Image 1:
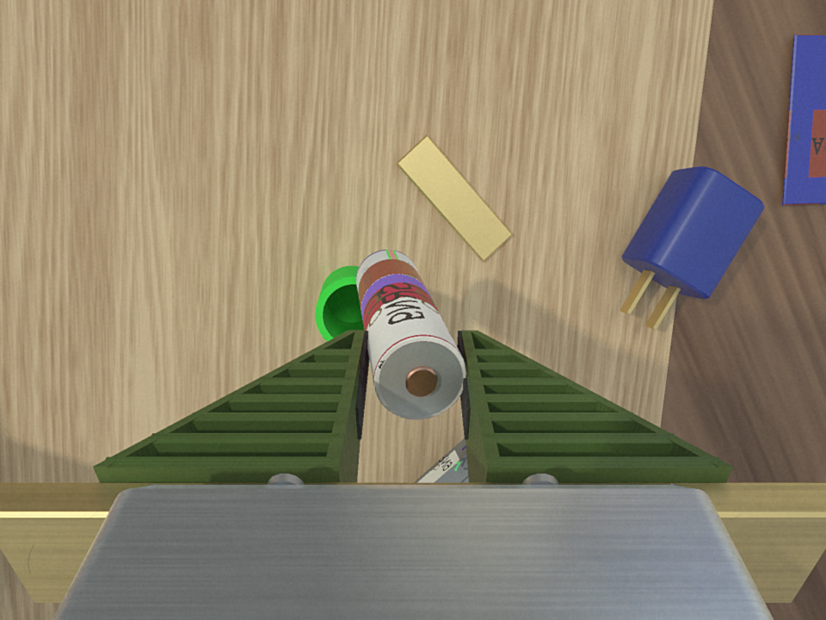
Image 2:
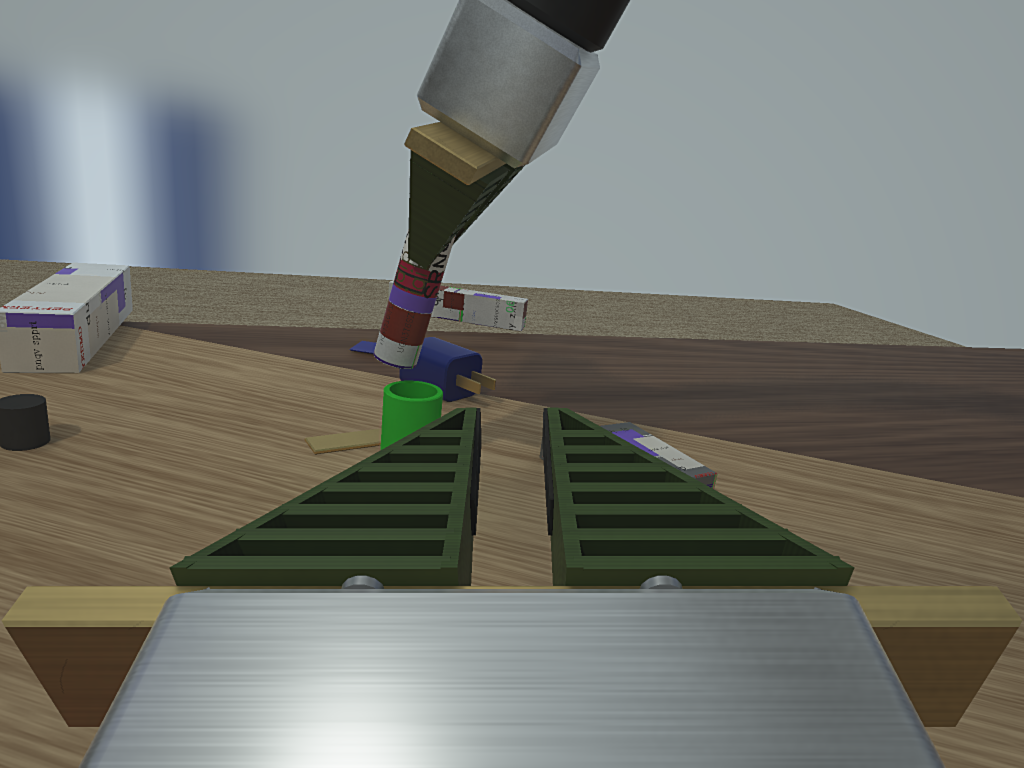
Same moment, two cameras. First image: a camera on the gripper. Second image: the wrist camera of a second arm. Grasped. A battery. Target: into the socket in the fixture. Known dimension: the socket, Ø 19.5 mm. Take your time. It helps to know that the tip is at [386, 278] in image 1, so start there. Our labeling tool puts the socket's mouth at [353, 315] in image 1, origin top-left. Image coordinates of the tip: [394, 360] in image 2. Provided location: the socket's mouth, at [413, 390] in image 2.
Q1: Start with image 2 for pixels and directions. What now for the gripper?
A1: Swing the battery's back end 12° left and 2° away from the camera, pivoting on its tip. Move the battery 8 mm right and 13 mm towards the camera. Then guide it straight in.
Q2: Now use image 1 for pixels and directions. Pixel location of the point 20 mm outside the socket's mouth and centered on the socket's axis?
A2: [355, 326]
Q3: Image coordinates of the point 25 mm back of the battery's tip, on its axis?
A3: [396, 308]
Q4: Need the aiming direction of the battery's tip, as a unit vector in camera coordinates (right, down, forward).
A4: [-0.14, -0.35, 0.92]
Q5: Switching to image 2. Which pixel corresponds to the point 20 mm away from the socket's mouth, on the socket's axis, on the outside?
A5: [416, 342]
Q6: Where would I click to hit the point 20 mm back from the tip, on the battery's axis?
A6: [407, 316]
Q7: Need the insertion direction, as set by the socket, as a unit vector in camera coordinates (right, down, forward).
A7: [-0.11, 0.94, 0.32]
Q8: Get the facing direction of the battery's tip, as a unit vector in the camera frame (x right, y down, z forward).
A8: [-0.32, 0.89, 0.32]
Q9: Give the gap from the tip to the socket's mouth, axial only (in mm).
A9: 8
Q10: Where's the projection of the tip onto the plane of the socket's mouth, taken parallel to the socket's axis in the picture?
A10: [393, 378]
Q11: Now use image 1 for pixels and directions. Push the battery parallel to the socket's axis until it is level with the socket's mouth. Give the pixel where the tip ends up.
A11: [384, 276]
